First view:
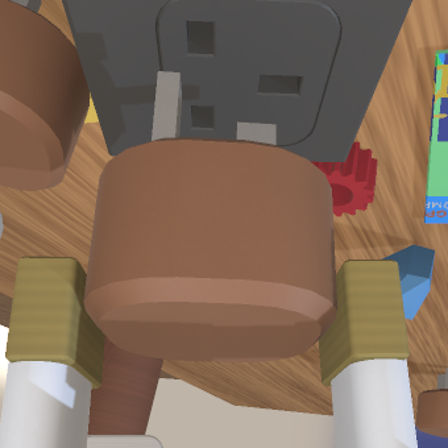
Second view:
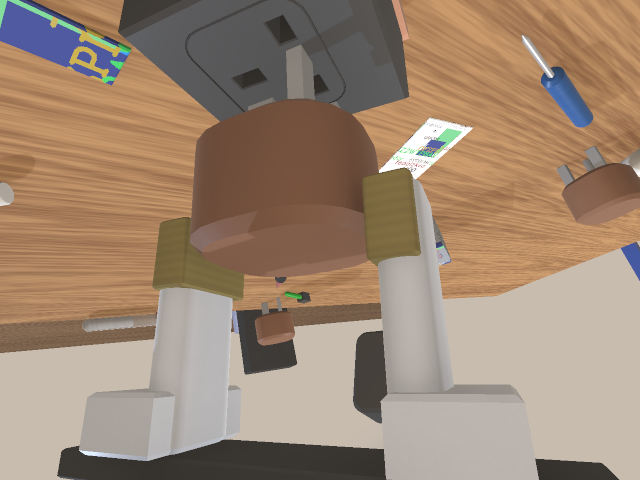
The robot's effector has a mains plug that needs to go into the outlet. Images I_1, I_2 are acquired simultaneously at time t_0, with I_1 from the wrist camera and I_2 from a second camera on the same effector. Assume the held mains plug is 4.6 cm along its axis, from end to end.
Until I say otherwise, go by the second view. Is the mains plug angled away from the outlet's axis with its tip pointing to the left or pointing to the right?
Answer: Left

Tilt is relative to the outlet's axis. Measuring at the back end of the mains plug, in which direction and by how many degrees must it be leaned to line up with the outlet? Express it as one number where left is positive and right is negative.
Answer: +2°

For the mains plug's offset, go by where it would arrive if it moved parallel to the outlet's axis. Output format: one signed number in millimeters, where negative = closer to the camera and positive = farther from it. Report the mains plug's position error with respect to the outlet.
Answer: -3

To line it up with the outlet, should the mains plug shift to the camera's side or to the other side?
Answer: the other side

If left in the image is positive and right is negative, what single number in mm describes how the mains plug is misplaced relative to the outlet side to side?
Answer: -5 mm

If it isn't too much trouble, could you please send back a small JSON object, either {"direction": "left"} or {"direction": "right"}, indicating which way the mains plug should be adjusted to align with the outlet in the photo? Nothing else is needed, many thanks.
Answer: {"direction": "left"}

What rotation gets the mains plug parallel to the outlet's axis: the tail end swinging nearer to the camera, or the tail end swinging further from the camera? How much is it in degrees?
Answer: Further, 1 degree

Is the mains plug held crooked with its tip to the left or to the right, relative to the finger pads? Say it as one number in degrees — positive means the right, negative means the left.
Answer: -2
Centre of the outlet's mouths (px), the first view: [245, 84]
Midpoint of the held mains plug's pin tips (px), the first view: [220, 125]
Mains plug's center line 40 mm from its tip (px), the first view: [213, 304]
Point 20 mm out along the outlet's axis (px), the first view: [247, 162]
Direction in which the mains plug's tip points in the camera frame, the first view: [0.01, -0.95, 0.32]
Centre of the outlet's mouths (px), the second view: [271, 71]
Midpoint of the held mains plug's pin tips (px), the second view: [287, 96]
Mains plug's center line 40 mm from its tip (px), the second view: [291, 230]
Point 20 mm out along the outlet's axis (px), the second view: [270, 130]
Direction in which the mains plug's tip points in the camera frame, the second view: [-0.06, -0.94, 0.33]
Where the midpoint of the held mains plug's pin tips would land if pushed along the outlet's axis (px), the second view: [287, 64]
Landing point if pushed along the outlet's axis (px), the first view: [220, 84]

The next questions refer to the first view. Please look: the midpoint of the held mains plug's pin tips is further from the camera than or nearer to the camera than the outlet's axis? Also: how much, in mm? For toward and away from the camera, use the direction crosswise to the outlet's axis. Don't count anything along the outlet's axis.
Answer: 0 mm
